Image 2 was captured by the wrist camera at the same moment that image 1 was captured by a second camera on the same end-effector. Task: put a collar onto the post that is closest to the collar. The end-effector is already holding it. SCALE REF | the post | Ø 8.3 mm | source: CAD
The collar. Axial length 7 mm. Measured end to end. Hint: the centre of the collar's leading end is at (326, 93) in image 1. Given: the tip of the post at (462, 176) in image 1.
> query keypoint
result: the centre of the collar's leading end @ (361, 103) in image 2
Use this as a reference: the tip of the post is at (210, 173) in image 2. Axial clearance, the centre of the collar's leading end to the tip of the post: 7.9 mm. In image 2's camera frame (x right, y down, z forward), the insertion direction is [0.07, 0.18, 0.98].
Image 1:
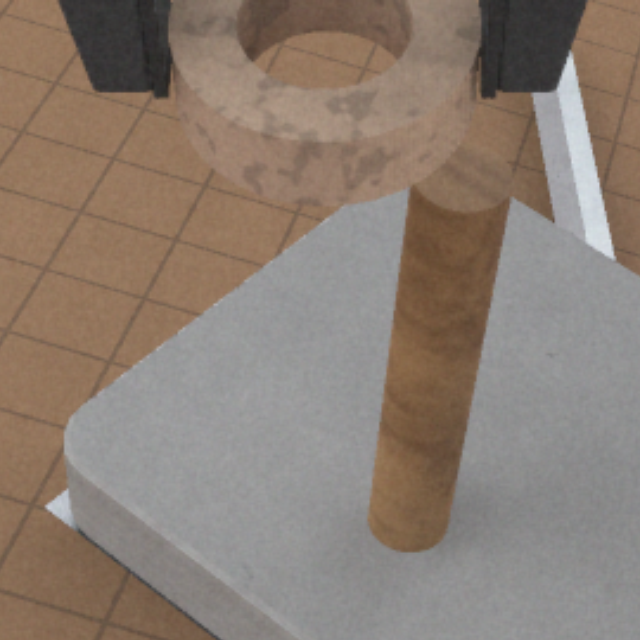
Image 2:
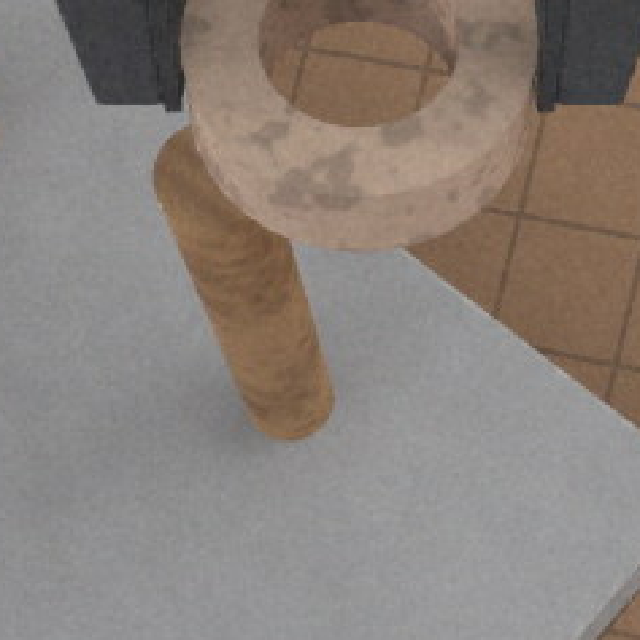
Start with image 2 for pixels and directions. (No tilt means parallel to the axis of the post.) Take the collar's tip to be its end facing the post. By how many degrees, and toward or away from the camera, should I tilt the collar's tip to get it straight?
5 degrees, away from the camera.

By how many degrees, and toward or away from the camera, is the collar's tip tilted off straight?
5 degrees, toward the camera.

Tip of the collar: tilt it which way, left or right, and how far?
6° to the right

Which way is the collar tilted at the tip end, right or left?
Left
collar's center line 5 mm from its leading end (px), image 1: (325, 42)
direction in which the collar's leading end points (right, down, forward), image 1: [0.00, 0.45, 0.89]
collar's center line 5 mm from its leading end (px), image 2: (359, 57)
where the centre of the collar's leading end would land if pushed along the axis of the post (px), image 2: (371, 159)
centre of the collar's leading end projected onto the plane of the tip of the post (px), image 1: (320, 173)
